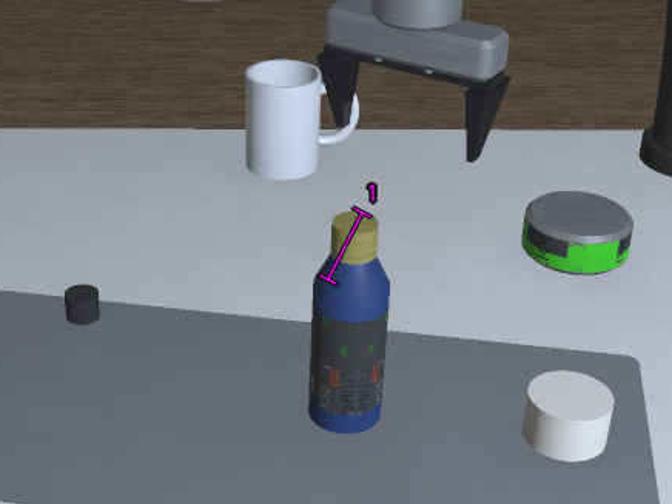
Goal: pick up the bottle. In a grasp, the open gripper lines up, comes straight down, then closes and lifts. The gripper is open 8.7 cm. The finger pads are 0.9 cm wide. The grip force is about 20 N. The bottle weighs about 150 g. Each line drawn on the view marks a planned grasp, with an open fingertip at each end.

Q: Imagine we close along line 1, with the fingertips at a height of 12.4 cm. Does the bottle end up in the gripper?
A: Yes
